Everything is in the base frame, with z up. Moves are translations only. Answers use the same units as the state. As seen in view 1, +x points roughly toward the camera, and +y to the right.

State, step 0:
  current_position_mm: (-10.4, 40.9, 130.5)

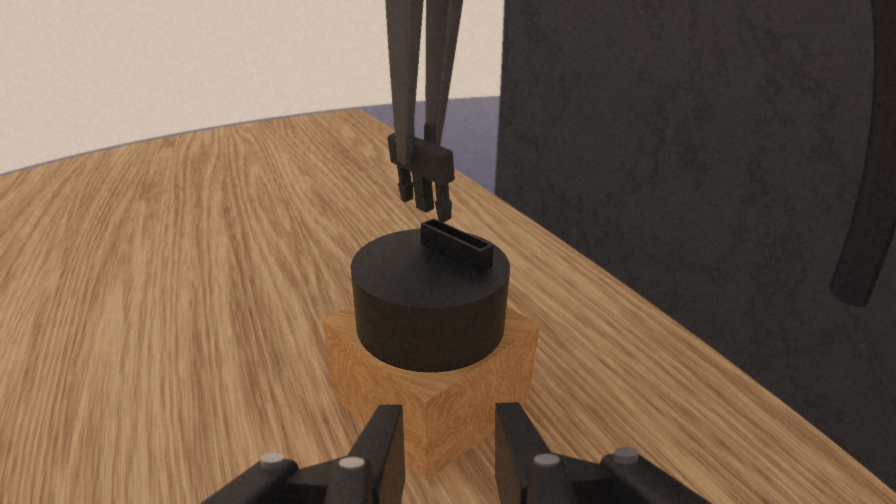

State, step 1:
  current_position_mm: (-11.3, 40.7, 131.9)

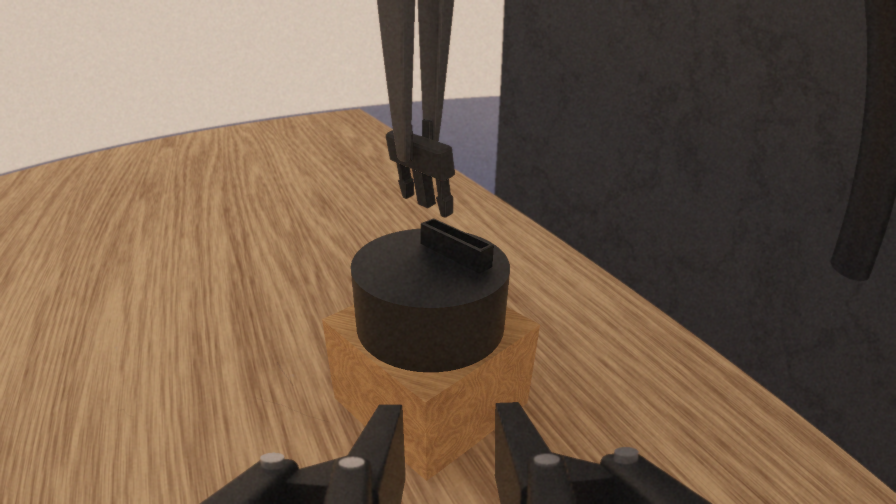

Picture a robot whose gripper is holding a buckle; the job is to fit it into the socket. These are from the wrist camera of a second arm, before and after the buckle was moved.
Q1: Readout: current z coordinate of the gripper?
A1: 131.9

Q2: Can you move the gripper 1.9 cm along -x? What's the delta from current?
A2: (-19.0, 0.0, 0.0)

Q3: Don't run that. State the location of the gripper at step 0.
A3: (-10.4, 40.9, 130.5)
